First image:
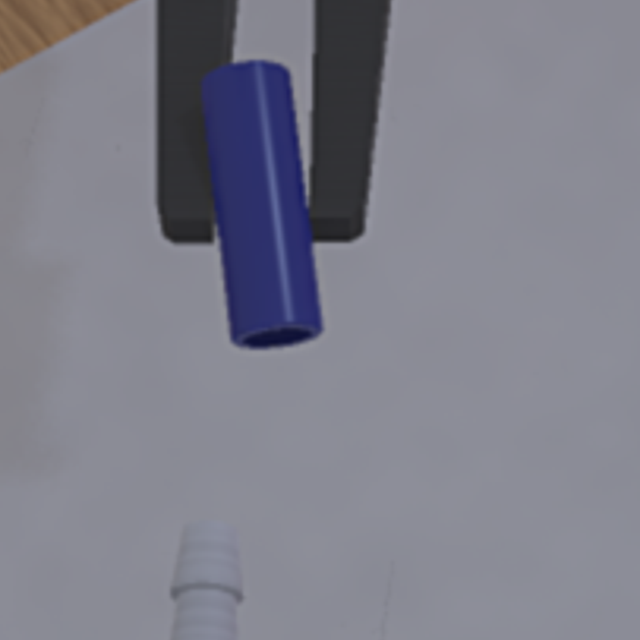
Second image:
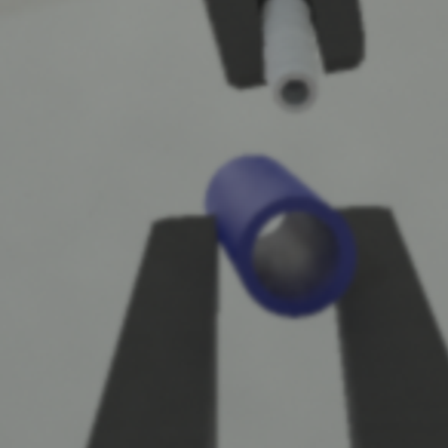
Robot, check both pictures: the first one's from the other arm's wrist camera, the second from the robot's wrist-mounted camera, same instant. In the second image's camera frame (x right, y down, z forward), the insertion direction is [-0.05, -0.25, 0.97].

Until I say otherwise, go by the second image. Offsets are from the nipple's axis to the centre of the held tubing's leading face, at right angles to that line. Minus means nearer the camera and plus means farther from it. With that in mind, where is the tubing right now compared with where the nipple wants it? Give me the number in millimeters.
+2.1 mm
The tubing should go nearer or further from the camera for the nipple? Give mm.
Nearer, 2.1 mm.
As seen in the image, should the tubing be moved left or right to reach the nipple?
Right
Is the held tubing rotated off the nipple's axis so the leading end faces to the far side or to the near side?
Far side
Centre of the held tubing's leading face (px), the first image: (277, 337)
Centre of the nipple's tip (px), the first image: (210, 532)
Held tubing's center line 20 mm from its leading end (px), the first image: (256, 164)
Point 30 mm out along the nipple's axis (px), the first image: (223, 279)
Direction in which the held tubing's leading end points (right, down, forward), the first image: [0.11, 0.97, -0.23]
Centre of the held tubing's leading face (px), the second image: (252, 202)
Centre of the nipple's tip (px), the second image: (295, 92)
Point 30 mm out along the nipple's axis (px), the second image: (310, 207)
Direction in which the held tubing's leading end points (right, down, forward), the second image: [-0.16, 0.07, 0.98]
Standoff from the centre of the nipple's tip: 23.8 mm
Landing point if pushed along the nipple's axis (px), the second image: (248, 112)
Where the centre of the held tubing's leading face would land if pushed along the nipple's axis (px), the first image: (271, 541)
